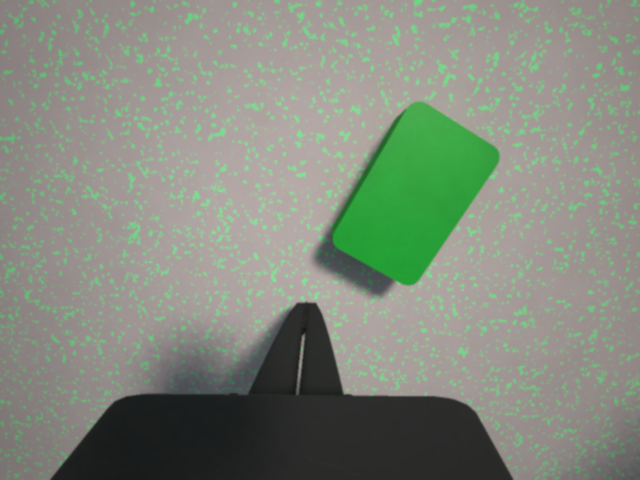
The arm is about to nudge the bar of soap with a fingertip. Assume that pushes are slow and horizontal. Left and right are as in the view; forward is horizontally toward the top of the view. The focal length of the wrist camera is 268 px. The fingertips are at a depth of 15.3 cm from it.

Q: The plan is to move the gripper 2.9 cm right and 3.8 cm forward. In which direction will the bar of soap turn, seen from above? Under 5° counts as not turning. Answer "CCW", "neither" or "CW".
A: neither

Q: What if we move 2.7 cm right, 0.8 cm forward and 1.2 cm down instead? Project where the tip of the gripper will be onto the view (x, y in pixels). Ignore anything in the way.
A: [351, 284]
